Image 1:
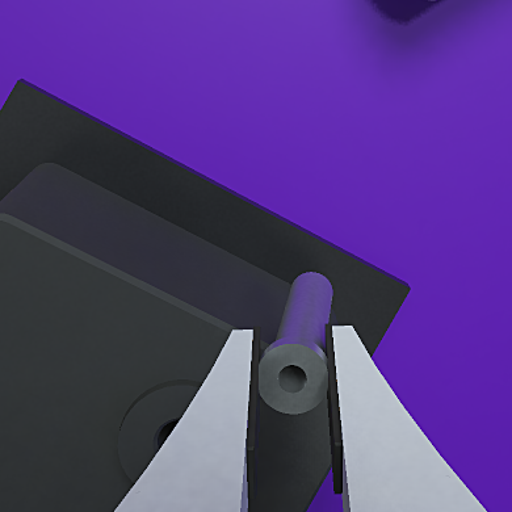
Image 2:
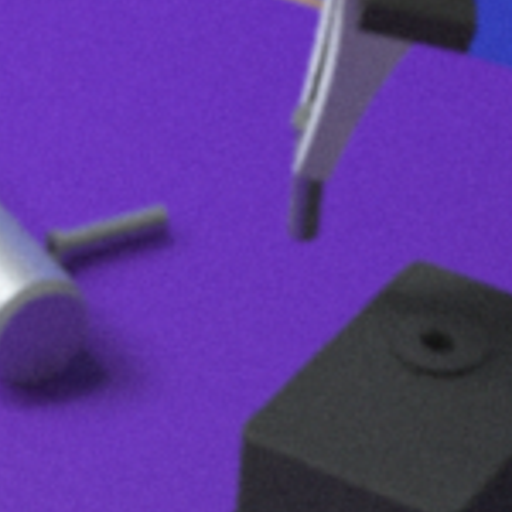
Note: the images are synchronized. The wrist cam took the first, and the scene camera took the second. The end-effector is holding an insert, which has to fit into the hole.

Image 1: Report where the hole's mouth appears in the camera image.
(178, 442)
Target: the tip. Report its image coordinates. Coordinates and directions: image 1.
(311, 292)
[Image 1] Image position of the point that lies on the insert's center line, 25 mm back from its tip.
(294, 369)
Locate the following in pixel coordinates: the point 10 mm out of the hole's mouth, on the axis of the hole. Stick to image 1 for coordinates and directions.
(175, 478)
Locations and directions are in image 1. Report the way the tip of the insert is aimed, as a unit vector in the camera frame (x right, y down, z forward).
[0.03, -0.09, 1.00]
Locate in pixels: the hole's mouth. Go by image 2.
(439, 340)
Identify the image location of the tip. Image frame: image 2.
(303, 230)
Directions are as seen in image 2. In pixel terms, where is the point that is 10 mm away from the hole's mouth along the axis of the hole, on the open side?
(446, 295)
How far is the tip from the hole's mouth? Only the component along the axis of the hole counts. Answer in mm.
9.5 mm
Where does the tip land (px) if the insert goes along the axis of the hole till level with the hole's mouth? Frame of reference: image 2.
(299, 273)
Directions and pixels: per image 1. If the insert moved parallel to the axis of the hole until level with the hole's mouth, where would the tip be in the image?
(305, 271)
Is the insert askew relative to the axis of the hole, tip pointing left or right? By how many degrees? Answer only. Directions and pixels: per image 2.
Left, 1°
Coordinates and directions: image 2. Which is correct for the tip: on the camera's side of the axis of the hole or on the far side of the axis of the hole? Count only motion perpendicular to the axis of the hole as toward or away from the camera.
Far side
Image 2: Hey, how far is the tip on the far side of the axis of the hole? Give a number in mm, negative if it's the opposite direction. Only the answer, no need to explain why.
17.7
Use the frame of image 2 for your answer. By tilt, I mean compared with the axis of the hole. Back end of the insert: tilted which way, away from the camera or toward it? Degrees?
Toward the camera, 10°
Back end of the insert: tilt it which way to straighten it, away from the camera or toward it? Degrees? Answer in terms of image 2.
Away from the camera, 10°
